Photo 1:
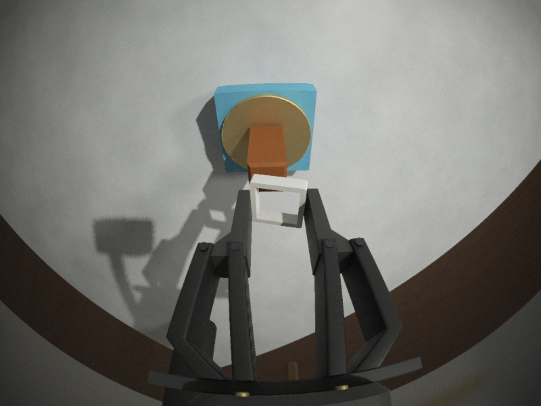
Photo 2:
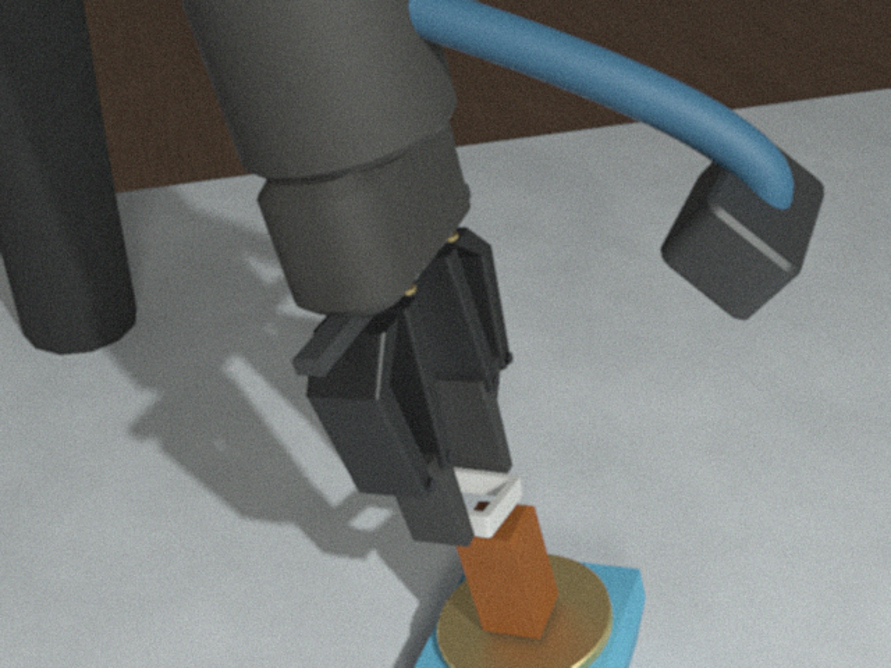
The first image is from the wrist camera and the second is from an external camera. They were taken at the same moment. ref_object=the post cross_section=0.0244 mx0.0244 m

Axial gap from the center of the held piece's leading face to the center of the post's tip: 10.7 mm
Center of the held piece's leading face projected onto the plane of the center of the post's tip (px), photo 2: (474,531)

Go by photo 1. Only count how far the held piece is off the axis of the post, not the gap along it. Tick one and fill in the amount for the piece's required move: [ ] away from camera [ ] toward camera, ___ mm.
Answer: Toward camera, 5.7 mm

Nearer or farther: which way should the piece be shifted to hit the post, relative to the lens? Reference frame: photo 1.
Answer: Nearer
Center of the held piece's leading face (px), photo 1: (279,197)
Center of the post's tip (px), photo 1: (267,179)
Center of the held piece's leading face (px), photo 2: (468,510)
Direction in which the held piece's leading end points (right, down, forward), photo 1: [0.19, -0.68, 0.71]
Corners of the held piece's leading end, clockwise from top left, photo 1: (252,173), (308,180), (303,219), (255,212)
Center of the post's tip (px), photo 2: (494,520)

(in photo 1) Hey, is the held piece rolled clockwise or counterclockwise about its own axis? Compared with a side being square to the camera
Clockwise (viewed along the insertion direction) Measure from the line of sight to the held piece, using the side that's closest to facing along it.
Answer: Counterclockwise
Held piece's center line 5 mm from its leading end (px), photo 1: (278,203)

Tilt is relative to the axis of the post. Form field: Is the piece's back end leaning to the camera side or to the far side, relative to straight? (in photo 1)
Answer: The back end leans 3° to the camera side.

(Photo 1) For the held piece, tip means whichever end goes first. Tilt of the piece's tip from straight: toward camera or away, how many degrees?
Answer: Away, 3°
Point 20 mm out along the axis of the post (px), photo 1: (268,202)
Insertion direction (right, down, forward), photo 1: [-0.03, -0.72, 0.69]
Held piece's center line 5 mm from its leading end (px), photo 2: (466,498)
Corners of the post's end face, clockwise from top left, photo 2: (479,500), (527,504), (509,541), (460,536)

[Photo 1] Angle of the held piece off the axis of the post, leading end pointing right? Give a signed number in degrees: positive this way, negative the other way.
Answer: 12
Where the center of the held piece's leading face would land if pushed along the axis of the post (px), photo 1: (278,185)
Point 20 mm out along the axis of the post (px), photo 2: (482,480)

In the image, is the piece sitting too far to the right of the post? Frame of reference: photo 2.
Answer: No

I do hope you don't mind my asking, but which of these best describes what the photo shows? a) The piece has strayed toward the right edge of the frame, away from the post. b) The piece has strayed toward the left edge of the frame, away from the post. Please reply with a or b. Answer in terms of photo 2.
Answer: b

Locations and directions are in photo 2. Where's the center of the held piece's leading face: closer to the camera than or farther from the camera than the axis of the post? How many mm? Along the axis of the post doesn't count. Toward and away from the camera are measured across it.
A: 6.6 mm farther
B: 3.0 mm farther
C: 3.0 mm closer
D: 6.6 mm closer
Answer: C

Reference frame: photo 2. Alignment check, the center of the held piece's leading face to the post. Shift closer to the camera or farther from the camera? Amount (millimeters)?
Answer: Farther, 3.0 mm
